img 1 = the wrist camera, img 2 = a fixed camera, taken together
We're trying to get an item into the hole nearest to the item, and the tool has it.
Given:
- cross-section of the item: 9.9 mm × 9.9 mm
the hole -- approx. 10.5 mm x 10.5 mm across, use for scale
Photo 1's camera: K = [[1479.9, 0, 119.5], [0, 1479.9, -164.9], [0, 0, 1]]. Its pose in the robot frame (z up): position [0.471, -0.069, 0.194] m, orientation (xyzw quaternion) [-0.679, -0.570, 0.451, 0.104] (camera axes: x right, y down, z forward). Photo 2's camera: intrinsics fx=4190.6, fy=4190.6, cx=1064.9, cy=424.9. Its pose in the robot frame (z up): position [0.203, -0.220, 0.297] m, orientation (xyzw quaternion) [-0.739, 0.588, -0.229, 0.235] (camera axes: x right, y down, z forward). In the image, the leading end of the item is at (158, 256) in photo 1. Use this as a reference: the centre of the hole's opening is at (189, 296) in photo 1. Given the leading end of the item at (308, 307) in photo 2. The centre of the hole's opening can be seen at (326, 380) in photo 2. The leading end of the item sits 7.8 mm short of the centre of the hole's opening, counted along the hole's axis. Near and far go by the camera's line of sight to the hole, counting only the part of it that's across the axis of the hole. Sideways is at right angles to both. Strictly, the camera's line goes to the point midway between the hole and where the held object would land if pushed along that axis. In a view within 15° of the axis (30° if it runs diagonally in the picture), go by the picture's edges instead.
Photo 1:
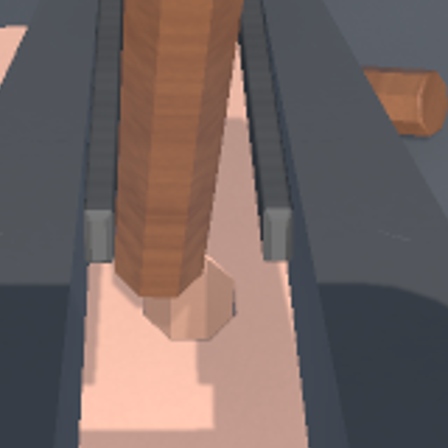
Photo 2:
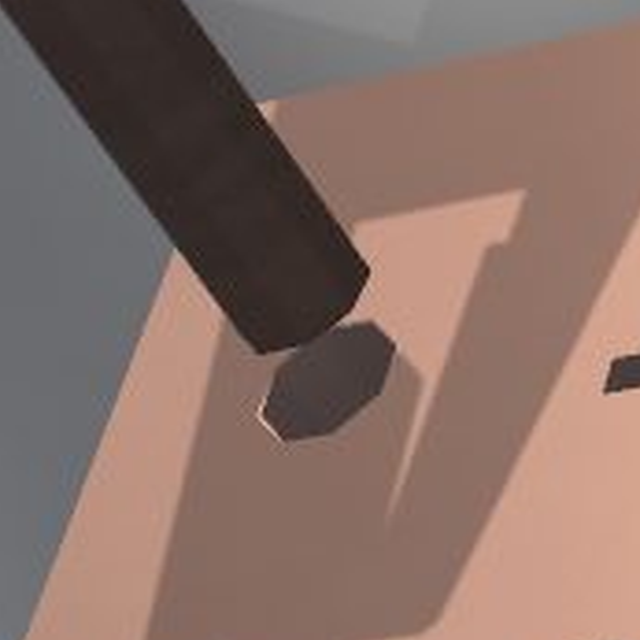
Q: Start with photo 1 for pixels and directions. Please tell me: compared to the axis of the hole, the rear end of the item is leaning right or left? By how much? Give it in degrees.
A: 3° right
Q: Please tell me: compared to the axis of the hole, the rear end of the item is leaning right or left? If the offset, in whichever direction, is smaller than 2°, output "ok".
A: Right
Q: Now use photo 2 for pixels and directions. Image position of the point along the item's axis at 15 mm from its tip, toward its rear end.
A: (194, 147)
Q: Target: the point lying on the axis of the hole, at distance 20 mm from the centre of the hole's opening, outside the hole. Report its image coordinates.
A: (175, 199)
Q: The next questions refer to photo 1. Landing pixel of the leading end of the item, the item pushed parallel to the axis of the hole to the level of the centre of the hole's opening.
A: (158, 294)
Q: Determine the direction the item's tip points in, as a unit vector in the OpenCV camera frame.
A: [-0.02, 0.64, 0.77]
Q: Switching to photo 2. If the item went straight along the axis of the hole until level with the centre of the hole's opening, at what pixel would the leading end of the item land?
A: (365, 376)
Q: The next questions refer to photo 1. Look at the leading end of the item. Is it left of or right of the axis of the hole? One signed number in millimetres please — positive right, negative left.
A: -3.5
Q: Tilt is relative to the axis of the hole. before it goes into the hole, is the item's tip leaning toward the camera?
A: no
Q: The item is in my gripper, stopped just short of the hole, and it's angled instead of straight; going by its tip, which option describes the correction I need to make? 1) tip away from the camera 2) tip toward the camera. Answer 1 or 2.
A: 2
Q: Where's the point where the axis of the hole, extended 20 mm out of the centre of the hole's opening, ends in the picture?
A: (190, 195)
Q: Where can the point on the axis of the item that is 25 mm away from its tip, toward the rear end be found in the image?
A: (168, 149)
